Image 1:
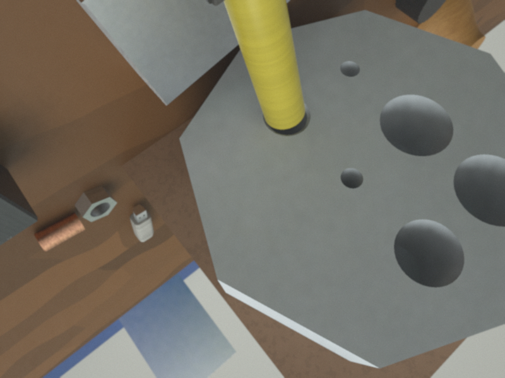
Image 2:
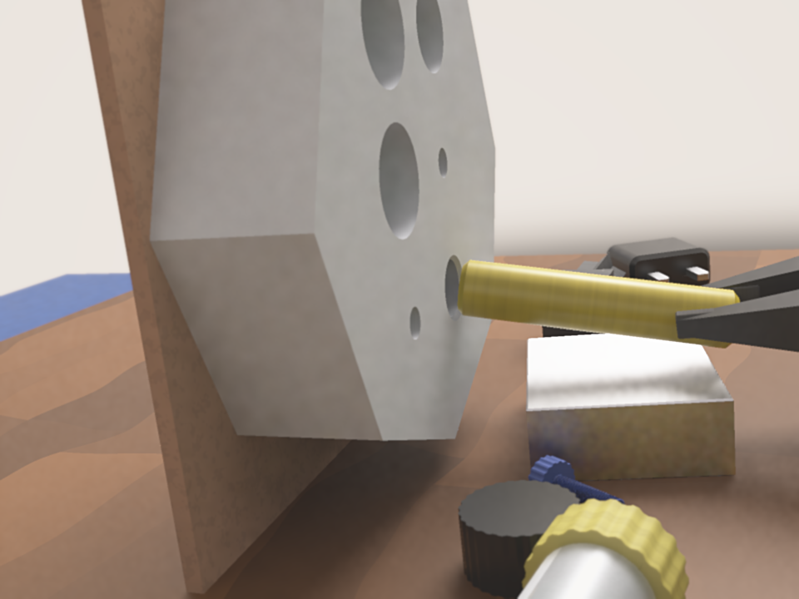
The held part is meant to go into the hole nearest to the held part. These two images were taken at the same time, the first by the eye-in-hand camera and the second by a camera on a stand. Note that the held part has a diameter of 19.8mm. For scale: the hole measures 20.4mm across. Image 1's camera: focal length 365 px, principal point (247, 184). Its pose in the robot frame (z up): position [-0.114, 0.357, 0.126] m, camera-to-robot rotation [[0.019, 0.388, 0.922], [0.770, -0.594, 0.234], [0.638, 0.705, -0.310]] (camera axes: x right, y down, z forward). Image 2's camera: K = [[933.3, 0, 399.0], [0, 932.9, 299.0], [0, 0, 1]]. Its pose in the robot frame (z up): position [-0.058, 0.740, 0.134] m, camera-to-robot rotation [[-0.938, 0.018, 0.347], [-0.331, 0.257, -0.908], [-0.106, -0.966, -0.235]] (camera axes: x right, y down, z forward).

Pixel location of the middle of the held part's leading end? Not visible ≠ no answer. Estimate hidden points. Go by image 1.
(285, 114)
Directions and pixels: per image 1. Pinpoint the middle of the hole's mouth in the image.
(286, 115)
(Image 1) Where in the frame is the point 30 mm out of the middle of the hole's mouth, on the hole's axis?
(292, 74)
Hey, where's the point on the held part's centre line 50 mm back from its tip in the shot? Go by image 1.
(264, 34)
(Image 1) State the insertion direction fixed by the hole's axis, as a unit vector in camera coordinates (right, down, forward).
[0.02, 0.39, 0.92]
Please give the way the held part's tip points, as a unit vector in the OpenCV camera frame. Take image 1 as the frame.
[0.24, 0.42, 0.87]
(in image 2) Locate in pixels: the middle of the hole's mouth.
(454, 288)
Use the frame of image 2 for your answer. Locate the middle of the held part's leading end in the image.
(461, 287)
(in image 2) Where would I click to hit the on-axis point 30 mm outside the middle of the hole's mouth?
(539, 286)
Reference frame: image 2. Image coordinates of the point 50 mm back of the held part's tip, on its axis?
(605, 304)
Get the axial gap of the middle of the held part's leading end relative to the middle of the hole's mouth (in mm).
2.0 mm
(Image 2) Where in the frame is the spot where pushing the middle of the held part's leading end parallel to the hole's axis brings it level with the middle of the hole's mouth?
(455, 287)
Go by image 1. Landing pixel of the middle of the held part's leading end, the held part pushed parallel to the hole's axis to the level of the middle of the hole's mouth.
(284, 116)
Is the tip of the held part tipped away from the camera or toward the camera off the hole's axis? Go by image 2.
Toward
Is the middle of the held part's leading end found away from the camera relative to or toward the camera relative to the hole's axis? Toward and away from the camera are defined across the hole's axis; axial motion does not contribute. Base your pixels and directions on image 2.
Away
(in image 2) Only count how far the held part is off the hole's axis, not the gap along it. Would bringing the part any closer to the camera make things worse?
No
